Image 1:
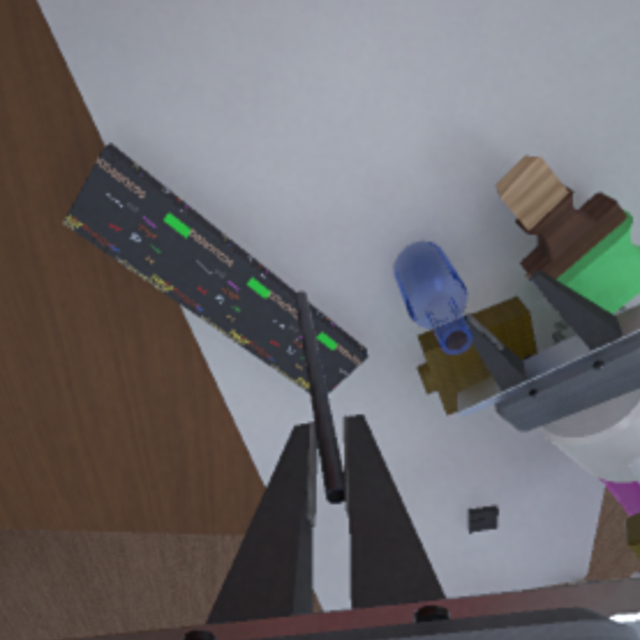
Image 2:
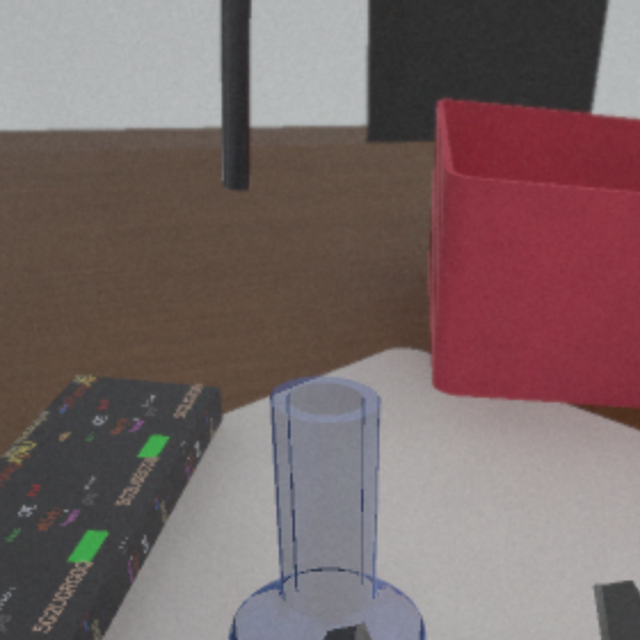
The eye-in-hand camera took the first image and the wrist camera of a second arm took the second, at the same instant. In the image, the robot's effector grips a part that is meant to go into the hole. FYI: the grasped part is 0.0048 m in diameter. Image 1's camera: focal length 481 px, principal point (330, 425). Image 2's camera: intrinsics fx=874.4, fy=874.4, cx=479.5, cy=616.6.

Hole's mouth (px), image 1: (456, 340)
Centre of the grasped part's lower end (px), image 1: (301, 296)
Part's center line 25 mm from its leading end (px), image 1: (306, 324)
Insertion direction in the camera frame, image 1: [-0.05, -0.64, 0.77]
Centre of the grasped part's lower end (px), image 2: (236, 187)
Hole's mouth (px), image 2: (325, 398)
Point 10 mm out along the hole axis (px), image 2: (324, 322)
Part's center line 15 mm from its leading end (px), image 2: (235, 94)
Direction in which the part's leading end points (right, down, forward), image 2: [-0.17, 0.76, 0.62]
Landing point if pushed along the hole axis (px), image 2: (239, 238)
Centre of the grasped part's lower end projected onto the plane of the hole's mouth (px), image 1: (301, 287)
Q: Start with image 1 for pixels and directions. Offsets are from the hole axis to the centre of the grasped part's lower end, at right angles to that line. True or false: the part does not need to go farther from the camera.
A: False
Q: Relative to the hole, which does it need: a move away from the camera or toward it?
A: away
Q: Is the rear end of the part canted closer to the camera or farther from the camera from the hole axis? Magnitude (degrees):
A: 1.1° closer
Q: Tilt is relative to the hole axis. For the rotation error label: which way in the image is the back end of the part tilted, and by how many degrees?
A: Right, 4.6°
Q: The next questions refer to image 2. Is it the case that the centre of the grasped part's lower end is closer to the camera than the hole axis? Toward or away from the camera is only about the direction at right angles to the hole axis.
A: No
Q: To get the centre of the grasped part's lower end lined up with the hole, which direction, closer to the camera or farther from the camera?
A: Closer
